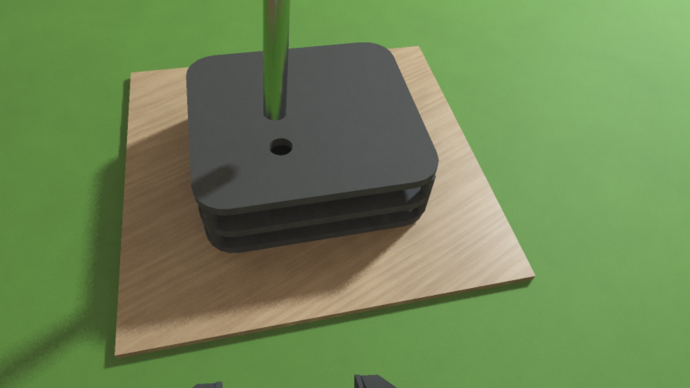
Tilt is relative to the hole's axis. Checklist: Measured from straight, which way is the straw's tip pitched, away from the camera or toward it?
The tip is pitched 6° toward the camera.
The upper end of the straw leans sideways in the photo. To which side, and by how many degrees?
Right, 4°
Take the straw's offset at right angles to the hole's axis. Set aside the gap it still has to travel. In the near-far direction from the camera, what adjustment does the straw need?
Move it nearer the camera.
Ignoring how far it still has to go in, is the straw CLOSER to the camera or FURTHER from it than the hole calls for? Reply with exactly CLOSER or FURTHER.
FURTHER
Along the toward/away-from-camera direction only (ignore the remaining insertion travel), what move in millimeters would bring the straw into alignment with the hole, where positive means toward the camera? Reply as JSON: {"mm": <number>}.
{"mm": 2.4}
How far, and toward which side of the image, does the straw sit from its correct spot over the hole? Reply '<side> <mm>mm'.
left 1.5mm
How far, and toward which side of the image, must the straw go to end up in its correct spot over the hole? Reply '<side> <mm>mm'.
right 1.5mm
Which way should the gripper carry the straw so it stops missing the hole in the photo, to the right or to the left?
It should carry it to the right.
